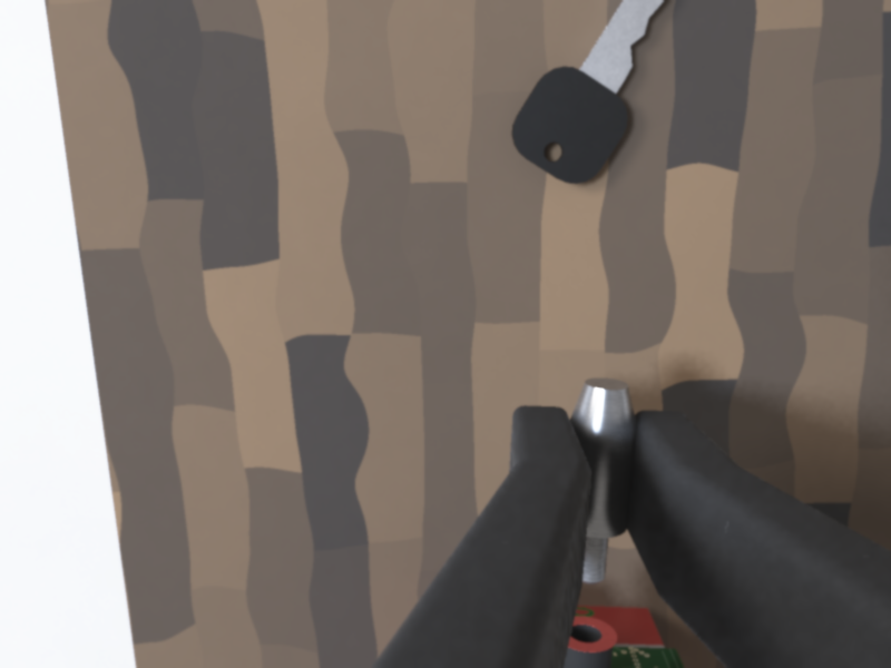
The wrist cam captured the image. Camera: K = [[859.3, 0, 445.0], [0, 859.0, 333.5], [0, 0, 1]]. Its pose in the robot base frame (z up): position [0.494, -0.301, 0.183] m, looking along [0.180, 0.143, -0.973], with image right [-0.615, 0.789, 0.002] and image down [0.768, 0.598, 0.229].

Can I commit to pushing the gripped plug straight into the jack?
Yes. It's lined up and straight, so push it straight in.
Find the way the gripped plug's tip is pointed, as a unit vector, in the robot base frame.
[0.81, 0.58, 0.00]
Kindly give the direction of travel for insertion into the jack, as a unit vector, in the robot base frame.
[0.81, 0.58, 0.00]
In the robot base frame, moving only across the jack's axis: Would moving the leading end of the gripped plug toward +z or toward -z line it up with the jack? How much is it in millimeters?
0 mm
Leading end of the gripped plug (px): (589, 578)
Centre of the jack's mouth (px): (585, 633)
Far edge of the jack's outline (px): (585, 624)
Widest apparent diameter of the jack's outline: 34 px
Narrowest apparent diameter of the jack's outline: 18 px
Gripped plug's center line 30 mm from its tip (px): (603, 423)
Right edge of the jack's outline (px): (601, 636)
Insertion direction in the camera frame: [-0.04, 0.97, 0.23]
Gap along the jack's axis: 11 mm
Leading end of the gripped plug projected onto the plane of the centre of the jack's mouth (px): (585, 632)
